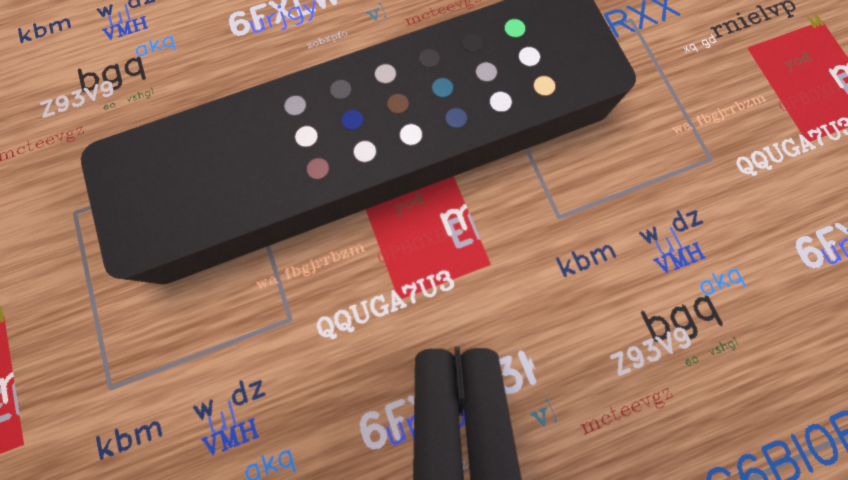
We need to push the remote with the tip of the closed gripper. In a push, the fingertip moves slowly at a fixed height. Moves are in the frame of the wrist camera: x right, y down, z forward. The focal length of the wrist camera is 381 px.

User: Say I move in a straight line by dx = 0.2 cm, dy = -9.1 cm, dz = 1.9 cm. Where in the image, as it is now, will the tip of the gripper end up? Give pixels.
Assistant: (457, 97)

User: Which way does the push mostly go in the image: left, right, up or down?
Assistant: up

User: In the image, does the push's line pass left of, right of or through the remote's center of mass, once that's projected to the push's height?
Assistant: Right of it

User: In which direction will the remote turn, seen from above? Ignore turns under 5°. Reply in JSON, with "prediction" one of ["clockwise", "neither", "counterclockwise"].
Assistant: {"prediction": "counterclockwise"}
